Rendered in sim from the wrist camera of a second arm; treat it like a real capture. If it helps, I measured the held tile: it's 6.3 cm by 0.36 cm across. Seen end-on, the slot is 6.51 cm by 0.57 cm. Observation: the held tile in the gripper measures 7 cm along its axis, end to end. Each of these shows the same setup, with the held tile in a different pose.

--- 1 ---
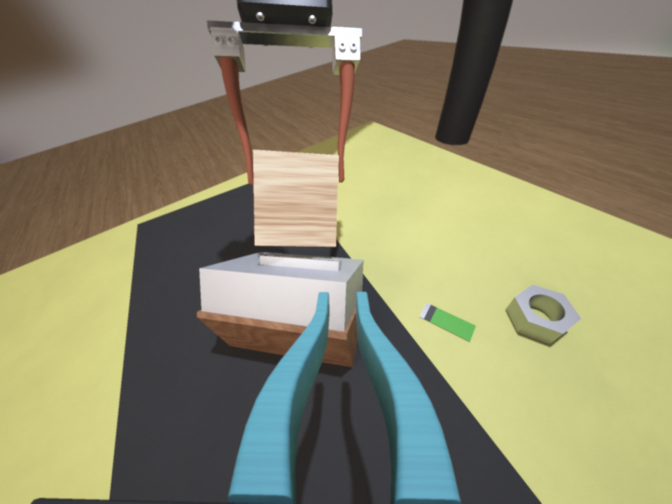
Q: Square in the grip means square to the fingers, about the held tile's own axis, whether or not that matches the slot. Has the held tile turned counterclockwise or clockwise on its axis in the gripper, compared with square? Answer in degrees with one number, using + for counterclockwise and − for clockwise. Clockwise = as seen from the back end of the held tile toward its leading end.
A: -1
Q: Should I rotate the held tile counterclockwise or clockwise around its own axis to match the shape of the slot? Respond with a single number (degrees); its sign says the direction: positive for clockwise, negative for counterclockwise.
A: 21
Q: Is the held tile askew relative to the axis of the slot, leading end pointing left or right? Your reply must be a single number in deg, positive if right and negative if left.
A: 0
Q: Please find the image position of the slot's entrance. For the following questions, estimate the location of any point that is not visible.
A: (299,257)
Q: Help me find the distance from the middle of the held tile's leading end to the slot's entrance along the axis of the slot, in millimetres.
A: 10.8 mm

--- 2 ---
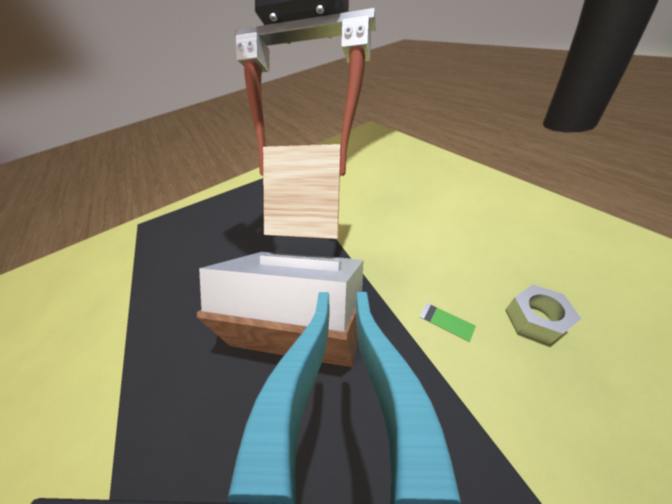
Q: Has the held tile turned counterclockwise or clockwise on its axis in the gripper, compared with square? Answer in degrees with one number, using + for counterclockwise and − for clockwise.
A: 0
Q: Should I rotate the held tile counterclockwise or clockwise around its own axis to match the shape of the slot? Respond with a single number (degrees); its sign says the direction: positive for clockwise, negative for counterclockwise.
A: 0
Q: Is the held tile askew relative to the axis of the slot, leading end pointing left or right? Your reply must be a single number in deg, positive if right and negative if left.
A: 0
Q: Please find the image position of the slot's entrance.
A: (299,257)
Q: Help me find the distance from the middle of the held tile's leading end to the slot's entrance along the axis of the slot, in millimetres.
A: 17.7 mm

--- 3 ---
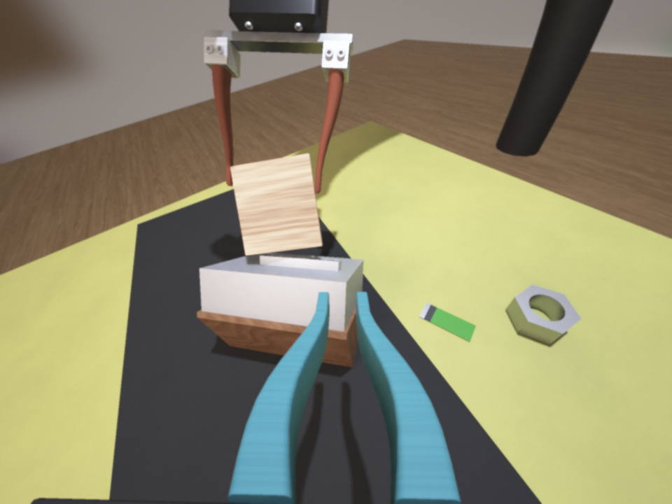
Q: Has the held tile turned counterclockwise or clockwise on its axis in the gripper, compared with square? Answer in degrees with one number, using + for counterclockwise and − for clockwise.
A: 0
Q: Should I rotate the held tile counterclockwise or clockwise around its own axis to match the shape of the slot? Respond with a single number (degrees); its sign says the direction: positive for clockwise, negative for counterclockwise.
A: 8
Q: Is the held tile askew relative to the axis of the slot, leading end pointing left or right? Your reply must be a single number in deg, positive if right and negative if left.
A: 9
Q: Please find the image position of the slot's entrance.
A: (299,257)
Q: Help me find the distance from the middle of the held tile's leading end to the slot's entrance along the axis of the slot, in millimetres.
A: 6.4 mm

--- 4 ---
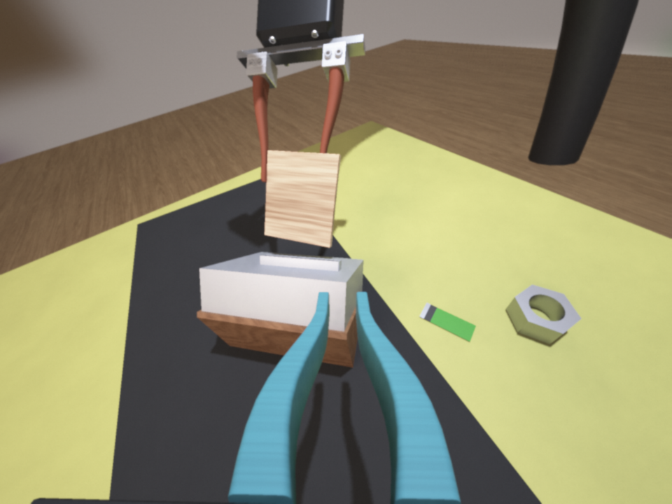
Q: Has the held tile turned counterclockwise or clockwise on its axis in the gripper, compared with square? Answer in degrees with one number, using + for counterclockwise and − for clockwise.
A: -8
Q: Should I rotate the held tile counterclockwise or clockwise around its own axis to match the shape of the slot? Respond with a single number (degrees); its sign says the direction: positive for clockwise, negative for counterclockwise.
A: -8
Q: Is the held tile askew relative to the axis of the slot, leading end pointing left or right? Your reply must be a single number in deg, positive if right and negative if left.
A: -3
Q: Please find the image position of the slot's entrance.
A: (299,257)
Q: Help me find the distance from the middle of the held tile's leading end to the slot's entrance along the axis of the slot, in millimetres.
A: 13.4 mm

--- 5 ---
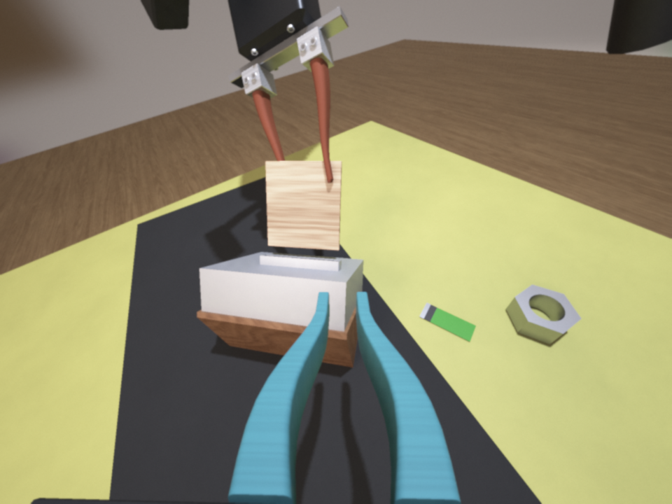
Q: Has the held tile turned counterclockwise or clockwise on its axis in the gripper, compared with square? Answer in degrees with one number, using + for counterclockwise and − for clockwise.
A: 13
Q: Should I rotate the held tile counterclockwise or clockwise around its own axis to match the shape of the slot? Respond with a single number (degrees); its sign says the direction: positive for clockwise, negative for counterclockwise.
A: 2
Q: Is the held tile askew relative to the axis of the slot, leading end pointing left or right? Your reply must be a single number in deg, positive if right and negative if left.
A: 1
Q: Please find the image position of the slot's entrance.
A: (299,257)
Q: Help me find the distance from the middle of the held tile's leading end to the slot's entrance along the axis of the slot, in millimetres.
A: 7.4 mm

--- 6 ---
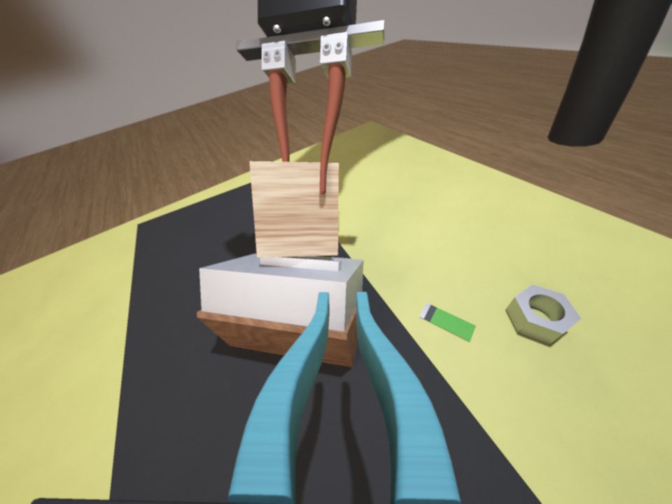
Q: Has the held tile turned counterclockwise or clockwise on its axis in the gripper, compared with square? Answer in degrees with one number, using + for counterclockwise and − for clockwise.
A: 21
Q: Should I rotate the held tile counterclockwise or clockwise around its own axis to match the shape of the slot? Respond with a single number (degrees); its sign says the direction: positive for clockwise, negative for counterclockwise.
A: 21
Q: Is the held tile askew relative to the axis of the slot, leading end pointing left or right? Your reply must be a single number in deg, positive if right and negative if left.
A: 2
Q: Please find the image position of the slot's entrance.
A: (299,257)
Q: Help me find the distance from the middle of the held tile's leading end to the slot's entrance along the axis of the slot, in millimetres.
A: 2.9 mm

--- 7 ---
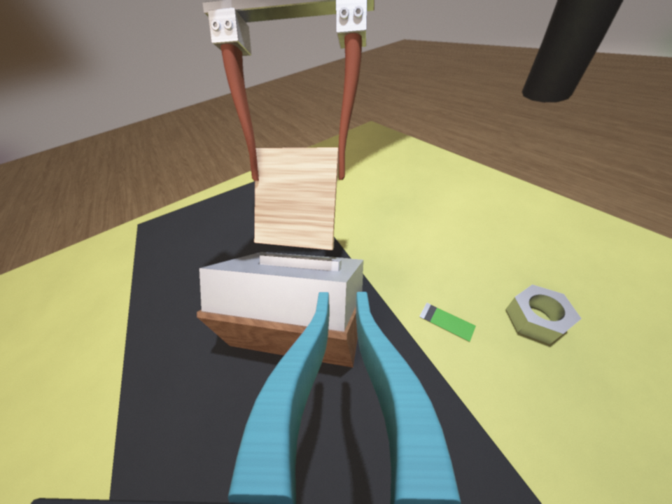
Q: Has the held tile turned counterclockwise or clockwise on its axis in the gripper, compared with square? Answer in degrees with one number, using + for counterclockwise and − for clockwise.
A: -8
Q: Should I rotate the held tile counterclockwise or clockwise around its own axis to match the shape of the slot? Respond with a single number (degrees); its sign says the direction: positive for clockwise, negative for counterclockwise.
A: -1
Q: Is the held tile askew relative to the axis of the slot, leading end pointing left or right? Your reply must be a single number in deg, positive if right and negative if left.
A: -2
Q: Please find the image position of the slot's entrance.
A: (299,257)
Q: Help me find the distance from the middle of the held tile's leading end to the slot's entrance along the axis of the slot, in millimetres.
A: 11.9 mm

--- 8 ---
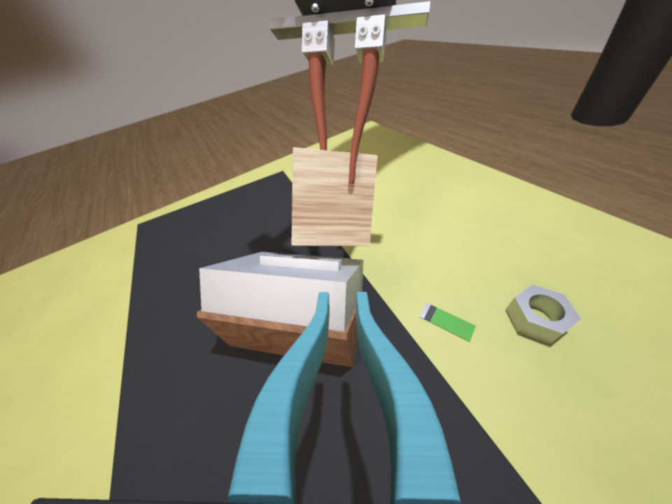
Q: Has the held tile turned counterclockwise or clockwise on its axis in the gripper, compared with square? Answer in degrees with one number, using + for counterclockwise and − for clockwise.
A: 26
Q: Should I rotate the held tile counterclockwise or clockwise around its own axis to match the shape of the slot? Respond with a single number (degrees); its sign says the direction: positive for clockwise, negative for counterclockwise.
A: 26
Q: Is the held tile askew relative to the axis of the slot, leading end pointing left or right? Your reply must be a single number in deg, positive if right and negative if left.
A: -1
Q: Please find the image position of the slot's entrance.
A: (299,257)
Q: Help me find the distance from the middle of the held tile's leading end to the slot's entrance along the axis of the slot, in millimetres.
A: 12.0 mm
